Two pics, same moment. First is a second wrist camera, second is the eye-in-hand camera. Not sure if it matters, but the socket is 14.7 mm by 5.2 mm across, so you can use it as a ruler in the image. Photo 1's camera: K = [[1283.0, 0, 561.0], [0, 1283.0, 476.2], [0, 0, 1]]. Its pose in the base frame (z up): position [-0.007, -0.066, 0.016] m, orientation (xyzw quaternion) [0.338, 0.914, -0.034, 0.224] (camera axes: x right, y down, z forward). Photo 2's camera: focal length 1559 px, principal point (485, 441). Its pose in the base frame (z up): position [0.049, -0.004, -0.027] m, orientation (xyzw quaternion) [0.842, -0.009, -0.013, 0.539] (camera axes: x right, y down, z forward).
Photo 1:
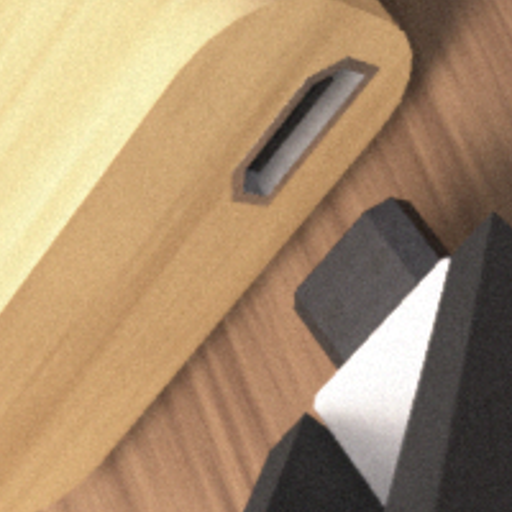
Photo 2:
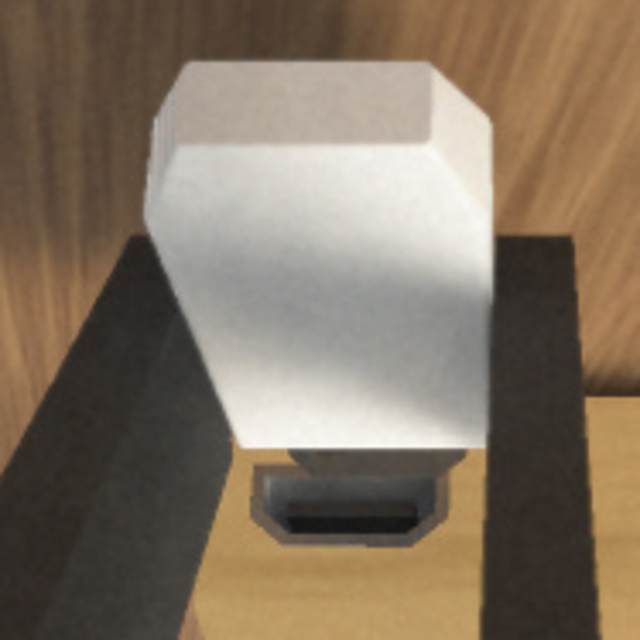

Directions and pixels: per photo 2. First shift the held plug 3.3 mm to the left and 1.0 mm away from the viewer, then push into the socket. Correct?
Yes. It's already straight, so go ahead.
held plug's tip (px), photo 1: (343, 253)
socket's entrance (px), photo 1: (296, 132)
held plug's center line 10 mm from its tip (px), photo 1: (407, 339)
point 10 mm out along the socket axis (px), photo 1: (361, 215)
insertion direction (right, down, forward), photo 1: [-0.60, -0.77, 0.21]
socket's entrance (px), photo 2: (349, 505)
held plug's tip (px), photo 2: (378, 452)
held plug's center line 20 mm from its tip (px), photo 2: (353, 336)
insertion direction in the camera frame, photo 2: [0.03, 0.42, 0.91]
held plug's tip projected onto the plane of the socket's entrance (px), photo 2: (390, 506)
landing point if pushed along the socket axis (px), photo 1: (272, 161)
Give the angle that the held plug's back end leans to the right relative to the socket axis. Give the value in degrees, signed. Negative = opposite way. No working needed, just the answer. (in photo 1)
-1
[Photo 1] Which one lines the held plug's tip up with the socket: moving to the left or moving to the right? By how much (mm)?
right, 3.2 mm
